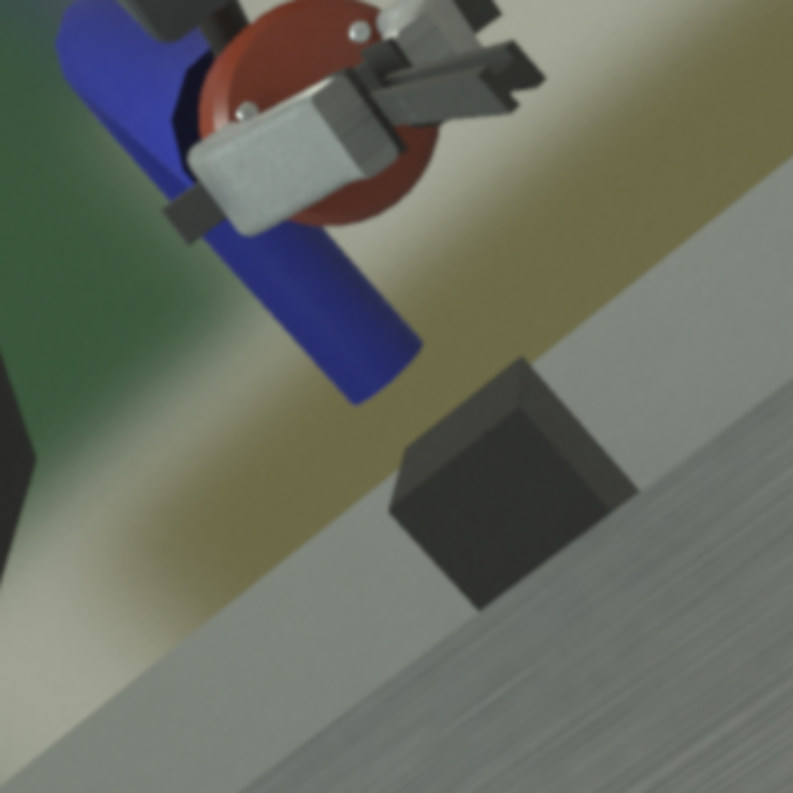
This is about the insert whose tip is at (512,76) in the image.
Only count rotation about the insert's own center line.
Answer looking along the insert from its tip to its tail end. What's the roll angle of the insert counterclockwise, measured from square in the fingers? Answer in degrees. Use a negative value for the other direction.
+7.4
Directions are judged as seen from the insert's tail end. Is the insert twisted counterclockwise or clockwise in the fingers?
Clockwise
